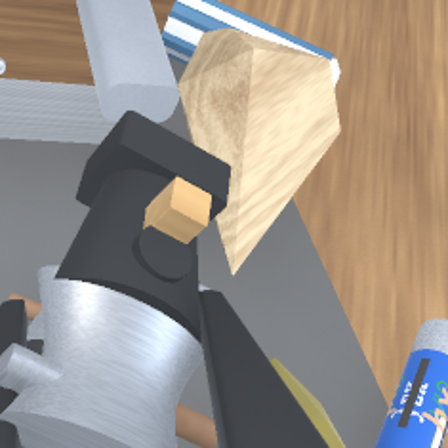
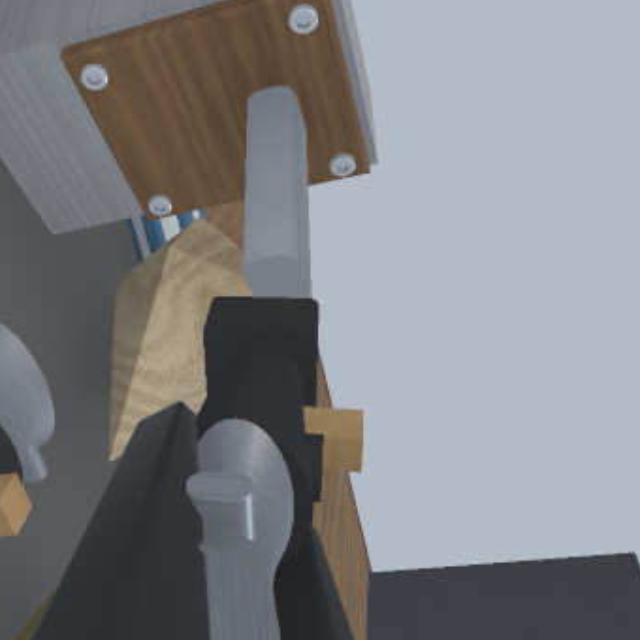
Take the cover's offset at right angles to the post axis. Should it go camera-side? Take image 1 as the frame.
Yes.
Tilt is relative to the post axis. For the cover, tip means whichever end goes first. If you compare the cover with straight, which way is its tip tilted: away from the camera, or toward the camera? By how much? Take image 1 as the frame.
Away from the camera, 11 degrees
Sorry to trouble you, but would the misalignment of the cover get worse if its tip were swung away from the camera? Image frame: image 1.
Yes
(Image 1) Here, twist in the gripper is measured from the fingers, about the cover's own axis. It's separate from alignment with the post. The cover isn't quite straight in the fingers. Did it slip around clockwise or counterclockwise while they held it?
It slipped around clockwise, 31 degrees.
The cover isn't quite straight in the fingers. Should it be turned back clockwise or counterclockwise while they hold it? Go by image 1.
It should be turned back counterclockwise, 31 degrees.
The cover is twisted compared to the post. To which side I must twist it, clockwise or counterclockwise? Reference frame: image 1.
Counterclockwise
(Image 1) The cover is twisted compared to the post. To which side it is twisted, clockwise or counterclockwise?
Clockwise
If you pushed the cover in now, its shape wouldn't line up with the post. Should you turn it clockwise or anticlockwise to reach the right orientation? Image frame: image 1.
Turn it anticlockwise.
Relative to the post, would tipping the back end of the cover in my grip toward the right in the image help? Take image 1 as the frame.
Yes
